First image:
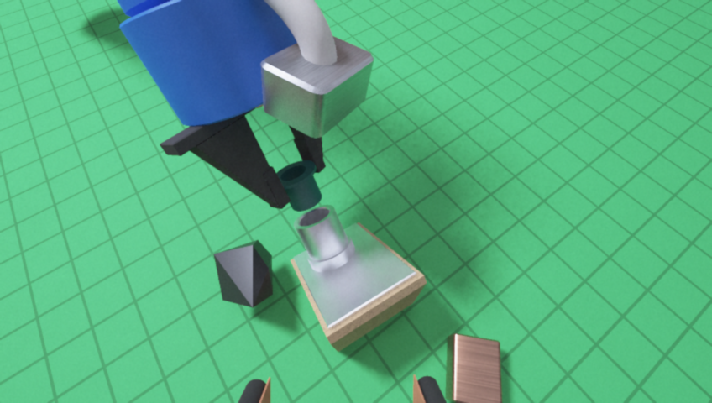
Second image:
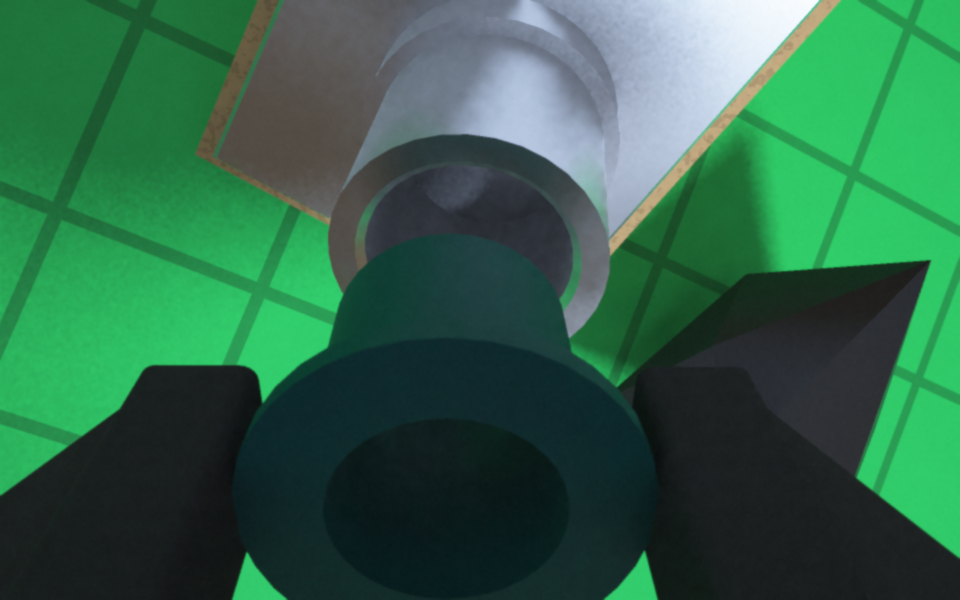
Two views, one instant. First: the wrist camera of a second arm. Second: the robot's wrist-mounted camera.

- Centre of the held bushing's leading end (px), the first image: (306,200)
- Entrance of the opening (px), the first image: (313,216)
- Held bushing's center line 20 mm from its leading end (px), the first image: (294,175)
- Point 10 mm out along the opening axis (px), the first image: (307,203)
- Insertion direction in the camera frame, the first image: [0.35, 0.85, 0.39]
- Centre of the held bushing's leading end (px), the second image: (450,338)
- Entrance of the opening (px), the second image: (467,262)
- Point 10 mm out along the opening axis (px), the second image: (455,326)
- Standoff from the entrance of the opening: 1.2 cm
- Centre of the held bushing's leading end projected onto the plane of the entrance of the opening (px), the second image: (465,262)
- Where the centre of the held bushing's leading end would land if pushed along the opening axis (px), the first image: (314,216)

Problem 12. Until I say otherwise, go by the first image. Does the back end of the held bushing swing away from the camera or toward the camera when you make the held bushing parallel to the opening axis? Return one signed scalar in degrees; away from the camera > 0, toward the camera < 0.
11

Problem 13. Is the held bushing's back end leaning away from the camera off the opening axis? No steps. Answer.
No

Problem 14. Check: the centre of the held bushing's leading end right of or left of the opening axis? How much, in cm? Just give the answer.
0.0 cm

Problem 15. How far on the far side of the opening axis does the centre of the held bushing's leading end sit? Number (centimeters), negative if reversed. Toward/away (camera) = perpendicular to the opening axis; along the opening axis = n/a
0.0
